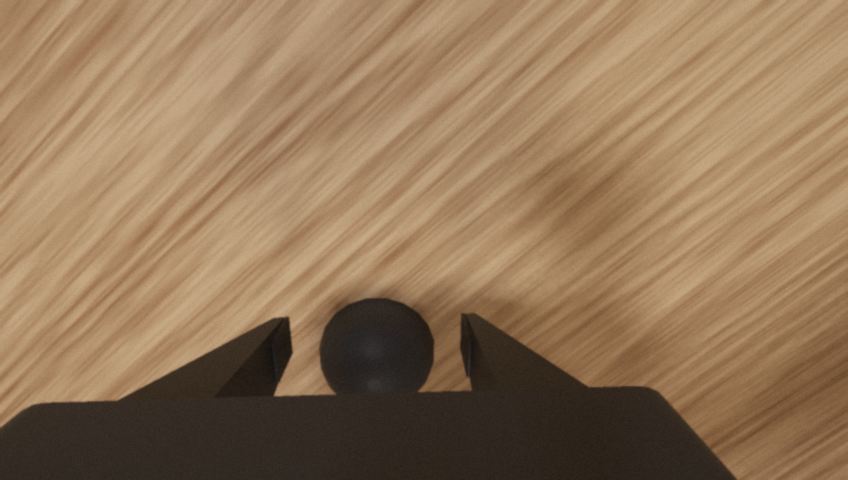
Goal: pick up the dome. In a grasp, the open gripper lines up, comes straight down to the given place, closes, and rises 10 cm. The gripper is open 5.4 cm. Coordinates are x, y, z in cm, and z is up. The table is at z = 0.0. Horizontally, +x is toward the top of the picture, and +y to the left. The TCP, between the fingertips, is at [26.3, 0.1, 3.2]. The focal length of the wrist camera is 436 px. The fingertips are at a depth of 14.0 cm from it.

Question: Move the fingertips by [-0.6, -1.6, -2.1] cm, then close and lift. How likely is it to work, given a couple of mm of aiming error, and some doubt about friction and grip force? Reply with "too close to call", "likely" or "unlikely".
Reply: unlikely

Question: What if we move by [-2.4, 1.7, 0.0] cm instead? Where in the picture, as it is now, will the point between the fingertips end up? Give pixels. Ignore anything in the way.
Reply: [327, 398]

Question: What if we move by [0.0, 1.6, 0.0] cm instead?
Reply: [326, 333]
